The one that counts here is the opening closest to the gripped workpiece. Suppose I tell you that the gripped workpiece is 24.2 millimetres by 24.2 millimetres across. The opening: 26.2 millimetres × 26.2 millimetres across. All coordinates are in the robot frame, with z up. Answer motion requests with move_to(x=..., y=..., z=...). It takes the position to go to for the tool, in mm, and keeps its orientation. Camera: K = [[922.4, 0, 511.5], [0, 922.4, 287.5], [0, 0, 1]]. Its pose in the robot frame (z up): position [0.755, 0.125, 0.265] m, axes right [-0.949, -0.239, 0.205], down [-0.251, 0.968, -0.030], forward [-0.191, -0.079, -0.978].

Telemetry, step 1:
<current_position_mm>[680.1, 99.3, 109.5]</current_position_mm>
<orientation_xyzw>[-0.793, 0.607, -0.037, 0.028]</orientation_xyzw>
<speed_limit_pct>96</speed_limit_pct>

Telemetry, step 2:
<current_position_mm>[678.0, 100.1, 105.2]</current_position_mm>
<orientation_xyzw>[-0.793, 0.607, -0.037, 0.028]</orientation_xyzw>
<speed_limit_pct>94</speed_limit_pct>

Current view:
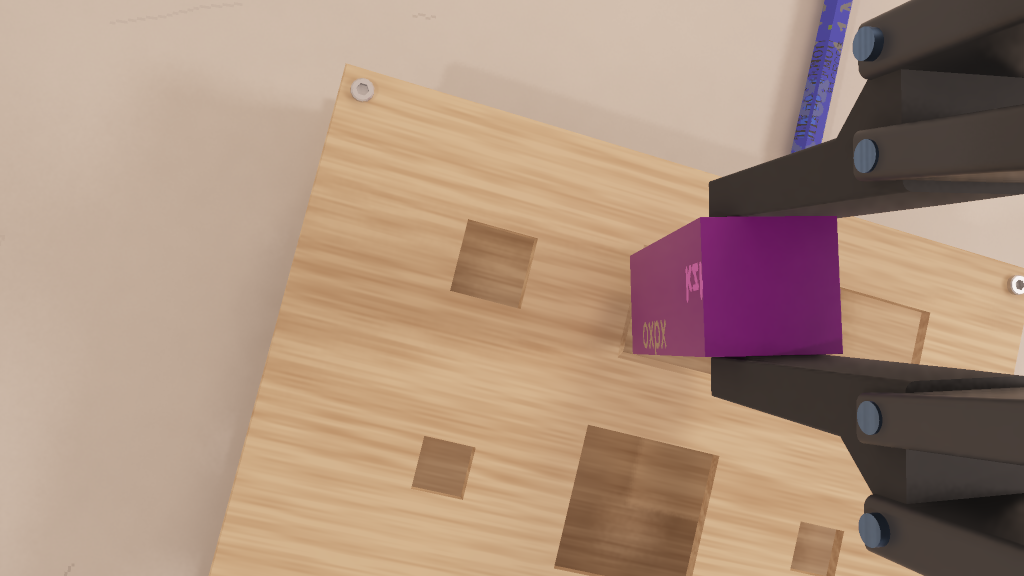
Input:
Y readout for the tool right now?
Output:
100.1 mm
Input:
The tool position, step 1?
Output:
[680.1, 99.3, 109.5]
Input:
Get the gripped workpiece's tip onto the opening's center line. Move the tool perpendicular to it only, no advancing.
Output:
move_to(x=672.3, y=101.5, z=105.2)
